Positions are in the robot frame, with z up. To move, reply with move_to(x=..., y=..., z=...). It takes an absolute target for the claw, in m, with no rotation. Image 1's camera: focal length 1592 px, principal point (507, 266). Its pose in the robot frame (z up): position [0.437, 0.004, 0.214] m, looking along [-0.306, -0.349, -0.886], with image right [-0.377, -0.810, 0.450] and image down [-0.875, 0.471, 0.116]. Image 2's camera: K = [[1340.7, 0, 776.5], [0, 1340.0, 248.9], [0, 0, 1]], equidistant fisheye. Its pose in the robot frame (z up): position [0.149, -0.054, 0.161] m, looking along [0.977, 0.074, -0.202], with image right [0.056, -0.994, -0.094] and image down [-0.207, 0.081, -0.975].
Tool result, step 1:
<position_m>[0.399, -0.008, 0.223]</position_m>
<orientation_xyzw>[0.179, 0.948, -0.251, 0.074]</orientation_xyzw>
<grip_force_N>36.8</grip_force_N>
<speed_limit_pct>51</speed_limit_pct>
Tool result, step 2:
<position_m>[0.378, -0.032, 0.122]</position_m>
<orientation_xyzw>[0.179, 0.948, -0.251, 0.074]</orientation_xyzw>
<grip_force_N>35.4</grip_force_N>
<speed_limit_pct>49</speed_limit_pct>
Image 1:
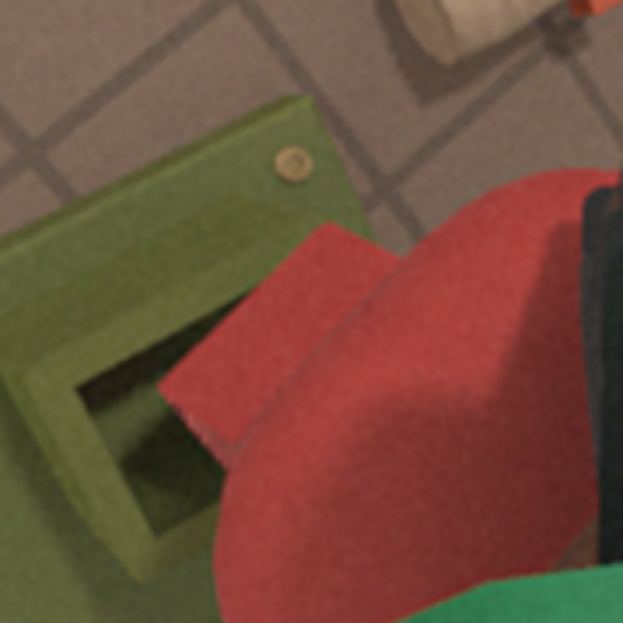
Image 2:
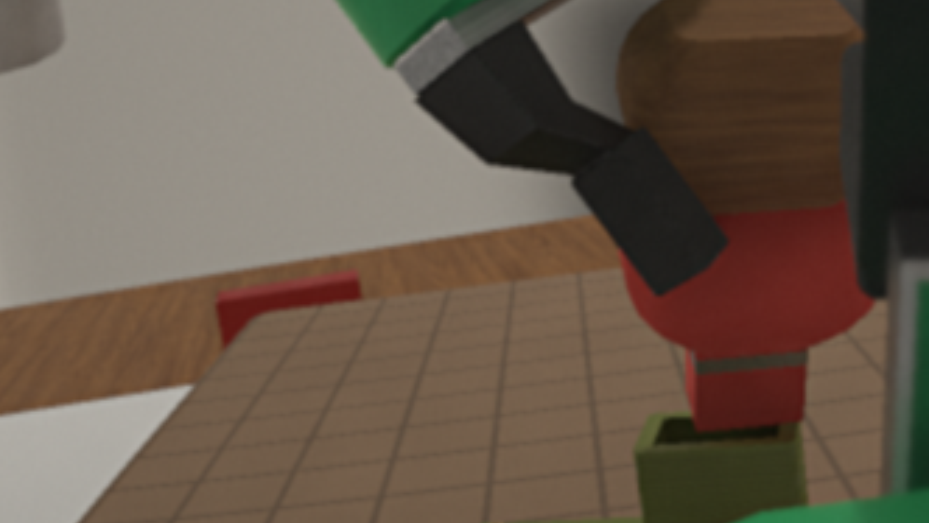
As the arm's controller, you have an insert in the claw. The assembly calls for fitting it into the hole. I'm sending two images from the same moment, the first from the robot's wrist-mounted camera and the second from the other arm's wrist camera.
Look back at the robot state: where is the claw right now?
[0.378, -0.032, 0.122]
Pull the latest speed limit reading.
49%
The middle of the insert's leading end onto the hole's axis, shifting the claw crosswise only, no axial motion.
move_to(x=0.375, y=-0.027, z=0.122)
